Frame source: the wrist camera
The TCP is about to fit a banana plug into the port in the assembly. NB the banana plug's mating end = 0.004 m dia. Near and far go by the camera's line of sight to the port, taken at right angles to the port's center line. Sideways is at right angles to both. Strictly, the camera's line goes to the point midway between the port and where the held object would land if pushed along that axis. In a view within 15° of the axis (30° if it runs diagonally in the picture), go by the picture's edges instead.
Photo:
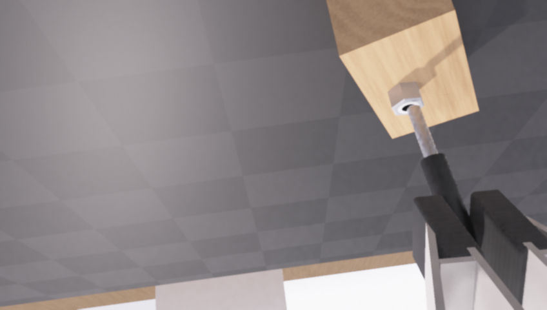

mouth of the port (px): (408, 107)
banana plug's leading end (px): (412, 107)
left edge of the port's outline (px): (401, 109)
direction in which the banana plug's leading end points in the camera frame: [-0.18, -0.87, 0.45]
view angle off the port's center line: 61°
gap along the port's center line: 2 mm
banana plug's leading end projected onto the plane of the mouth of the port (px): (411, 102)
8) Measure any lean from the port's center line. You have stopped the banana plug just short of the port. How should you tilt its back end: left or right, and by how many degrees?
Left, 3°
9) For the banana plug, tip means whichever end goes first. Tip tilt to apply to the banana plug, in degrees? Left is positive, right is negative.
-3°
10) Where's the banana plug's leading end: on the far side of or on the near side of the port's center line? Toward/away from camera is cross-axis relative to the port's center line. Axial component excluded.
near side
